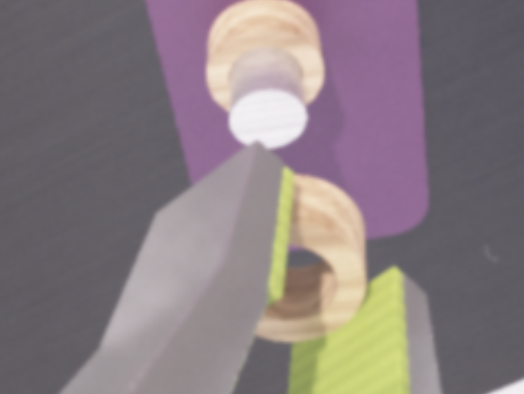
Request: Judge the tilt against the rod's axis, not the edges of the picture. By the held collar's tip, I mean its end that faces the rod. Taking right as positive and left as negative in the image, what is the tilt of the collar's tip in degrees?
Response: 7°
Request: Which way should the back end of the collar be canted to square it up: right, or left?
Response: It should be canted right.
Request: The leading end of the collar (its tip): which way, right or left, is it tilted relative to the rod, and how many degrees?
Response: Right, 7°
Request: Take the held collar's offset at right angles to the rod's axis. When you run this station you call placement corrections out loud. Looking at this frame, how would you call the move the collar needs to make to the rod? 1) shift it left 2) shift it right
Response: 1
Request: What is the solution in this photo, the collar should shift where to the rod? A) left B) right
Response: A
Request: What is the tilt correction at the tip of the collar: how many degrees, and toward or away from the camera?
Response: 9° toward the camera
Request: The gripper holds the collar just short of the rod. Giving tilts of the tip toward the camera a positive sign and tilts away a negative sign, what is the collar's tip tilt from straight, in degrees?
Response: -9°
